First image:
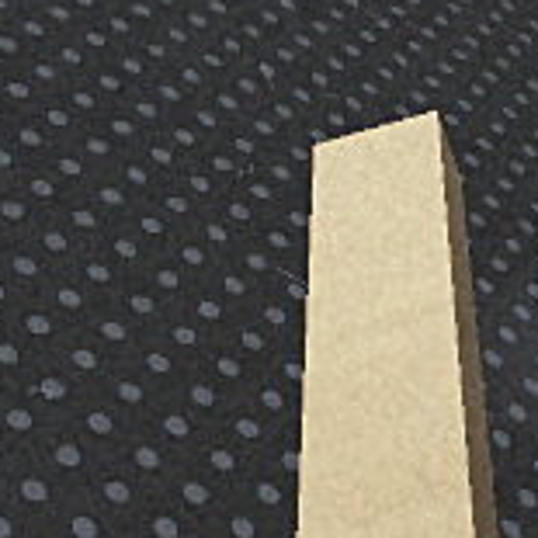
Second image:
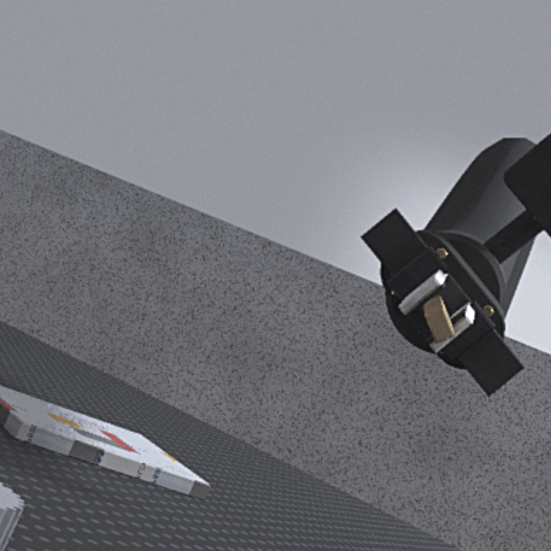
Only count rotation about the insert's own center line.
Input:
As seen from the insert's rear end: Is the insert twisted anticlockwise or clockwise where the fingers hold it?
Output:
anticlockwise
